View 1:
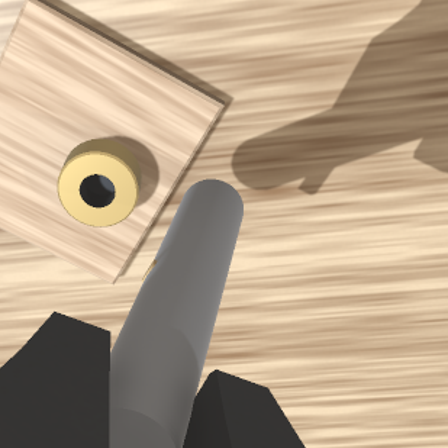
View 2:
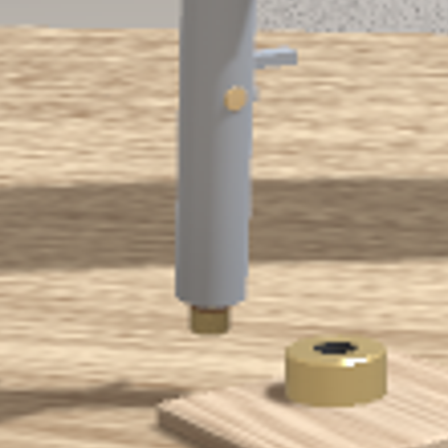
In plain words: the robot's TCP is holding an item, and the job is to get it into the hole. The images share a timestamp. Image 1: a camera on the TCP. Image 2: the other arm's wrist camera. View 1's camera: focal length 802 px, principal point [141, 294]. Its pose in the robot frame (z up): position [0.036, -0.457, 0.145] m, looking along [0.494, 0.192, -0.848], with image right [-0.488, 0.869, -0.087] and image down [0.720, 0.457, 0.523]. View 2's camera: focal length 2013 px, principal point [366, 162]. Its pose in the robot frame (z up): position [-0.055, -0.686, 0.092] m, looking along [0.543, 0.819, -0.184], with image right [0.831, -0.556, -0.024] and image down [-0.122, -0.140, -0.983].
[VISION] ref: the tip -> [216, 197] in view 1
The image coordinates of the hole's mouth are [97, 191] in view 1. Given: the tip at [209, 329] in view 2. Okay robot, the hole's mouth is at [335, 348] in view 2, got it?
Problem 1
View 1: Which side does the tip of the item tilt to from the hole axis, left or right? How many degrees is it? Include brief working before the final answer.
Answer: Tip at [216, 197]
50 mm back along its center line: [167, 333]
If it were straight, that would be at [213, 362]
The difference has a component of 50.9 px left
At about 7.86 px/mm, that's 50.9 / 7.86 = 6.5 mm
Its rear end leans asin(6.5 / 50) = 7° that way, so its tip points right
=> right, 7 deg

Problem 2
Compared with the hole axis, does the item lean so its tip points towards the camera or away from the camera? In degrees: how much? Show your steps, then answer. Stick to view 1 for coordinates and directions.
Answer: Tip at [216, 197]
50 mm back along its center line: [167, 333]
If it were straight, that would be at [213, 362]
The difference has a component of 18.0 px towards the camera
At about 6.45 px/mm, that's 18.0 / 6.45 = 2.8 mm
Its rear end leans asin(2.8 / 50) = 3° that way, so its tip points away from the camera
=> away, 3 deg

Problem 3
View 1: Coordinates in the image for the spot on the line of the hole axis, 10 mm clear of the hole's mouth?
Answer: [89, 215]

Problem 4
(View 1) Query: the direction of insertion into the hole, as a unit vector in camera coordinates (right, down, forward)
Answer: [0.09, -0.52, 0.85]

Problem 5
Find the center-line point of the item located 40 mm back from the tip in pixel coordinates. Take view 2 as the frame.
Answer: [216, 76]

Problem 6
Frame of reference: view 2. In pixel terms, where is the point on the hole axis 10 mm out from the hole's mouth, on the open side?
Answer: [333, 282]

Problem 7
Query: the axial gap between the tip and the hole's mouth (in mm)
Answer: 0.6 mm

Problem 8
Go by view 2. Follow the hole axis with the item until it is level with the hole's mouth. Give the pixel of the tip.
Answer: [209, 333]

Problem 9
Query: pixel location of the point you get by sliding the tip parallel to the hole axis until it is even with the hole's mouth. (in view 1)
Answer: [216, 196]
